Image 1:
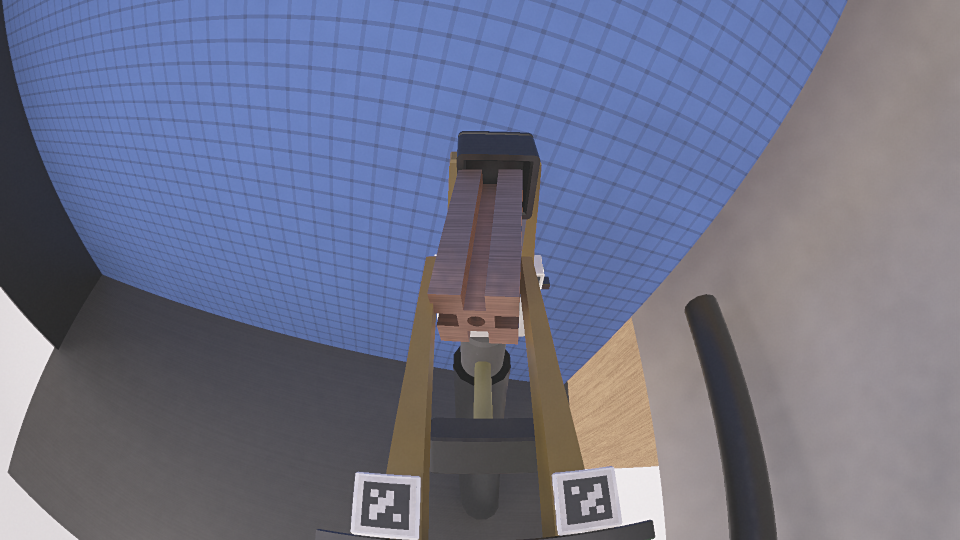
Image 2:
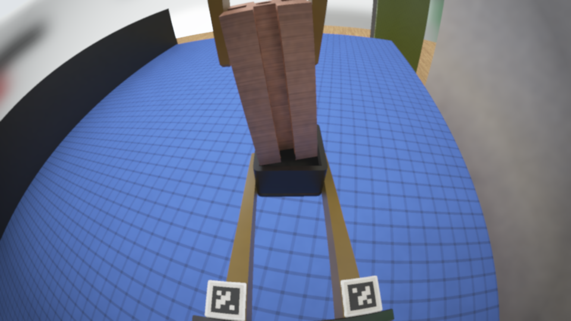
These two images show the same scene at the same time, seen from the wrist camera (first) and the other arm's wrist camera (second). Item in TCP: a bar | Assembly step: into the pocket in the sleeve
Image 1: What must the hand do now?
Swing the bar's tail end 7° right, pivoting on its leading end. Roll it 6° clockwise, as seen from its tail end. Move the bar 2.8 mm right and 0.9 mm closer to the camera. Then push it straight in.

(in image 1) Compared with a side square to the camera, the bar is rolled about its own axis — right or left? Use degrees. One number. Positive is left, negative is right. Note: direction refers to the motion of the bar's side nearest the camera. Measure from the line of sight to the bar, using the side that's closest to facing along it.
+8

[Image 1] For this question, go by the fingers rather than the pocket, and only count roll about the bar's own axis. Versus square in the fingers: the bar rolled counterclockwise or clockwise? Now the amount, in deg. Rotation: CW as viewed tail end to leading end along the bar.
Counterclockwise, 6°
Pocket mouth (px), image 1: (496, 188)
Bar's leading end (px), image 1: (491, 195)
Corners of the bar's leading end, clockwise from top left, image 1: (458, 169), (522, 169), (522, 218), (464, 217)
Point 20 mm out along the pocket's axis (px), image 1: (499, 214)
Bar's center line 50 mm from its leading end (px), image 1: (482, 271)
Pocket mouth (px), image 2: (289, 144)
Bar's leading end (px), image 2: (285, 141)
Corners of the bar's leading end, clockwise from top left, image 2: (258, 128), (306, 120), (317, 156), (259, 165)
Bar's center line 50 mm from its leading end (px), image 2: (272, 56)
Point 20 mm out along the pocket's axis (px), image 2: (290, 116)
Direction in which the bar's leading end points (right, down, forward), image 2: [0.11, 0.66, 0.74]
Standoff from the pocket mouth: 3.7 mm
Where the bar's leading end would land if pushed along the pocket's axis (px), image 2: (285, 145)
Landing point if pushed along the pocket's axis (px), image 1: (491, 190)

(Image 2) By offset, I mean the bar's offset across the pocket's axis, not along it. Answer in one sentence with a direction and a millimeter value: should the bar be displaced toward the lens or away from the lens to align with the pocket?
It should be displaced 1.4 mm away from the lens.
